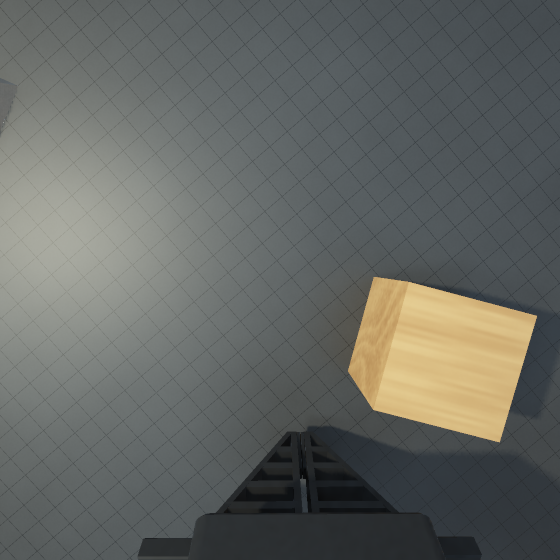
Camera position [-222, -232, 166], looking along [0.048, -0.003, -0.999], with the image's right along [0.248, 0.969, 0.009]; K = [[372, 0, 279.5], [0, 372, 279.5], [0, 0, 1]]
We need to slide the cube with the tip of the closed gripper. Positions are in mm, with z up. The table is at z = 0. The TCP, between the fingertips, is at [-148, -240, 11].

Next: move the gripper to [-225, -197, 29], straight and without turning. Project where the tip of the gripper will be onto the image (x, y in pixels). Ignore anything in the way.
[365, 232]

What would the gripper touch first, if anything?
The cube

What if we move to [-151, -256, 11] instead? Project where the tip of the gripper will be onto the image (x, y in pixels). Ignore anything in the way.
[262, 439]
